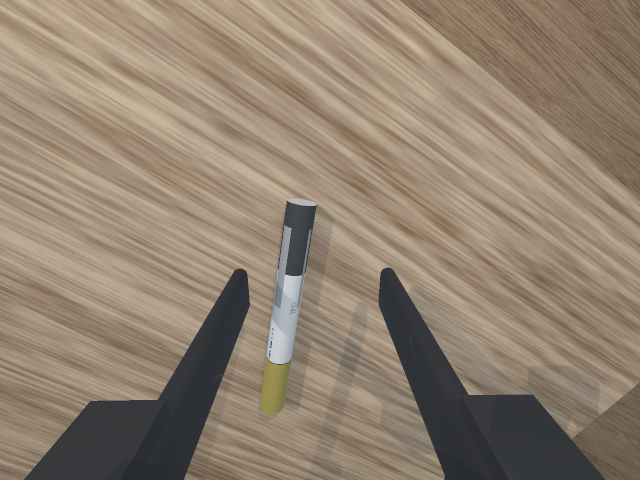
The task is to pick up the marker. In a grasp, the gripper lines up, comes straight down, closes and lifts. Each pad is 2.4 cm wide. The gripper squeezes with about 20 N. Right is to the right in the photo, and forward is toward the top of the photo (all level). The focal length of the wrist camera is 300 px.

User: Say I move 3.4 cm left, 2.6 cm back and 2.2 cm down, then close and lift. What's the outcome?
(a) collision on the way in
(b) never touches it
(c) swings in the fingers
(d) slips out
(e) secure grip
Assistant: e
